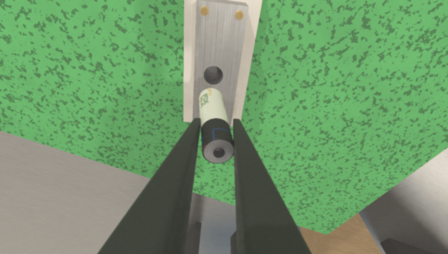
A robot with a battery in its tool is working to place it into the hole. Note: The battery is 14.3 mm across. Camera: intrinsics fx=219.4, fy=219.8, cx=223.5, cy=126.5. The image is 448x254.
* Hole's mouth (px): [213, 75]
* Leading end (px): [210, 98]
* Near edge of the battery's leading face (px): [211, 87]
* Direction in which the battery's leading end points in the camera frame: [-0.12, -0.56, 0.82]
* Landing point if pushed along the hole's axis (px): [213, 75]
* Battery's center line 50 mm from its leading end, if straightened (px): [204, 152]
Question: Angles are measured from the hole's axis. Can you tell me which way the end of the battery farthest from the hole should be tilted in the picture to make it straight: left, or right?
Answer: Left
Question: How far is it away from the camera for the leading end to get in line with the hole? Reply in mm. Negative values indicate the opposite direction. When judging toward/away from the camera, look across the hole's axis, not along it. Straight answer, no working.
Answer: 0
